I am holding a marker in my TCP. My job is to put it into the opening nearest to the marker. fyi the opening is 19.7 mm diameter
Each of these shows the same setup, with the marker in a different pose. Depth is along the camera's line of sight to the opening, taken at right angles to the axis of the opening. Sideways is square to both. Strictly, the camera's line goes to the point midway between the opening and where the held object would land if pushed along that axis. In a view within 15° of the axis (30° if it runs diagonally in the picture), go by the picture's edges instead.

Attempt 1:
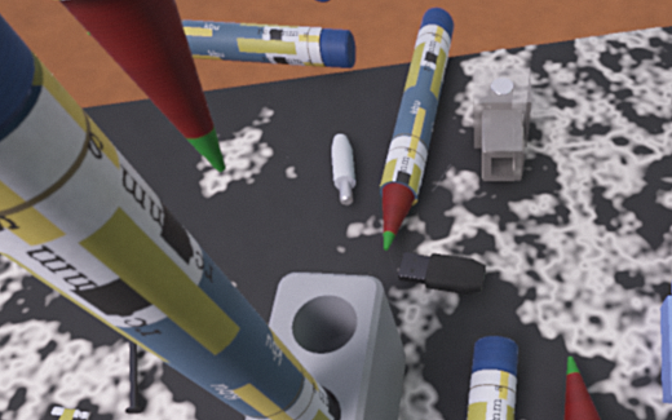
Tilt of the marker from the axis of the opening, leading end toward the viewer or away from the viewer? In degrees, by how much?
14 degrees toward
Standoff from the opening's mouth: 65 mm

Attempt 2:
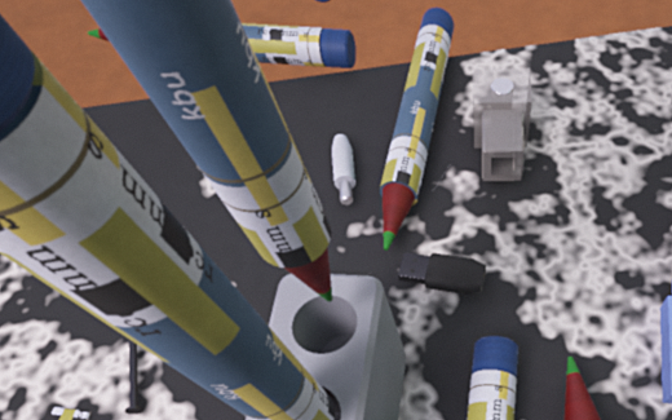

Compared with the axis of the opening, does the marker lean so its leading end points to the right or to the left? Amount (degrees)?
0 degrees

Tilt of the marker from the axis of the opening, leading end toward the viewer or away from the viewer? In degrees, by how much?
0 degrees
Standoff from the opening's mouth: 10 mm

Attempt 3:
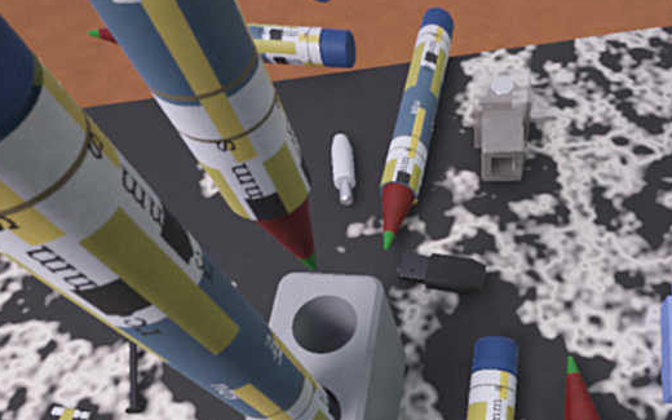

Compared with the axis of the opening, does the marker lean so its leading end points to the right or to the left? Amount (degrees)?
0 degrees

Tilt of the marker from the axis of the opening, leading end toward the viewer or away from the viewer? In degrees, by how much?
0 degrees
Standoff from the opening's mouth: 26 mm

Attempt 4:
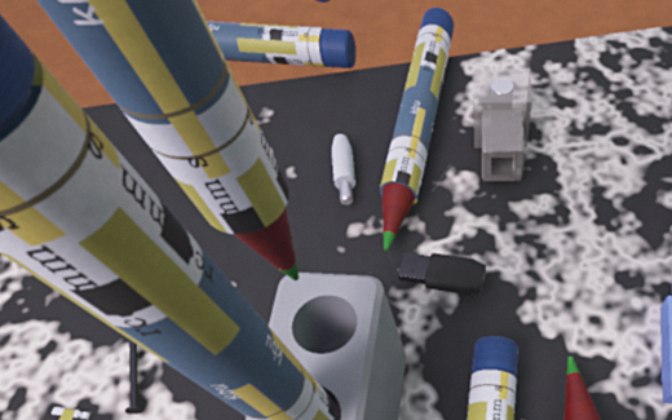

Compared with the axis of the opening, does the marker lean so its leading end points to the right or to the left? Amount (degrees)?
0 degrees

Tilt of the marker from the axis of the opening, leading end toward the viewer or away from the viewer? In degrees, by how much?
0 degrees
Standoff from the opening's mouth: 25 mm

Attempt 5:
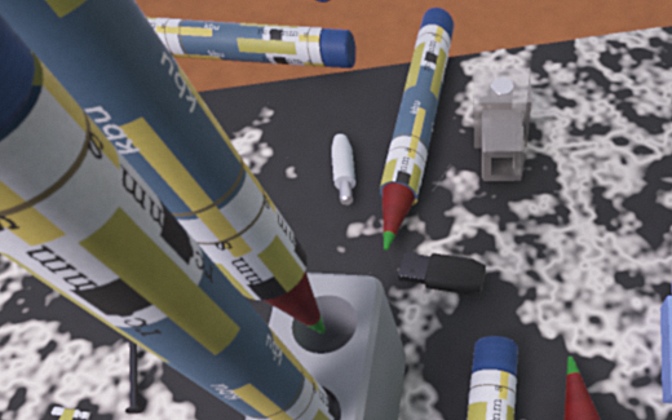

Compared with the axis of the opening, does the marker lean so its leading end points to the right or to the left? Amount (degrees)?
4 degrees right

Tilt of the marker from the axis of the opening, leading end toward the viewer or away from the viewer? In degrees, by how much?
6 degrees toward
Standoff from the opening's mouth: 9 mm

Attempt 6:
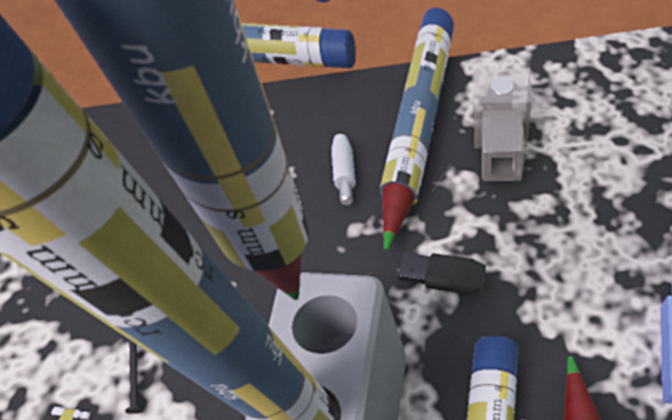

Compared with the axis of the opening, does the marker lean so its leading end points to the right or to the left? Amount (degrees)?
4 degrees left

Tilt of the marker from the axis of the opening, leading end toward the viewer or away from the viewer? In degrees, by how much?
8 degrees away
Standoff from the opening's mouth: 24 mm

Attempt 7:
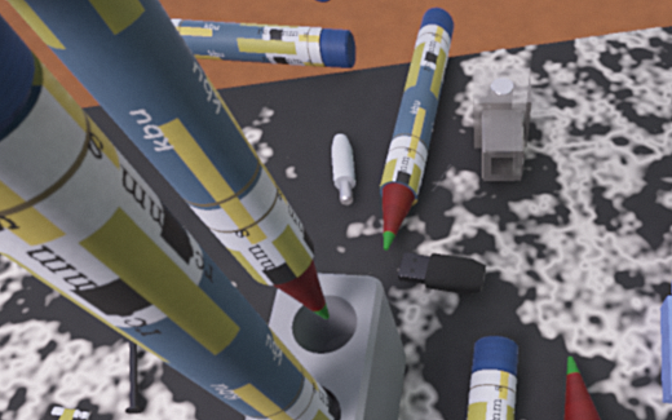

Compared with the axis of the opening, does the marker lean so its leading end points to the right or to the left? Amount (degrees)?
4 degrees right

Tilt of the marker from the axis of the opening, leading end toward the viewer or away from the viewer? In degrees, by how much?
7 degrees toward
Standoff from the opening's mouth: 0 mm
